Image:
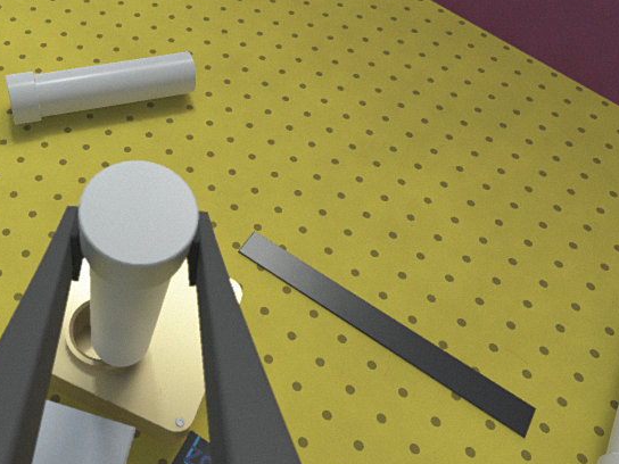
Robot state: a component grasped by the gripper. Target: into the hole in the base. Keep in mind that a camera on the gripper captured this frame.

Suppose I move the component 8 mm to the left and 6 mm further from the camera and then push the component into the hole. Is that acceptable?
No. Tilt the component's rear end 5° further from the camera, pivoting on its tip. Then make that move, and slide it straight in.
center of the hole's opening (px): [103, 327]
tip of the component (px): [120, 336]
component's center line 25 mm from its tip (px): [123, 321]
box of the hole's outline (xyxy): [72, 299, 134, 358]
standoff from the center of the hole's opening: 4 mm
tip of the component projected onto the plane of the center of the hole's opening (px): [120, 340]
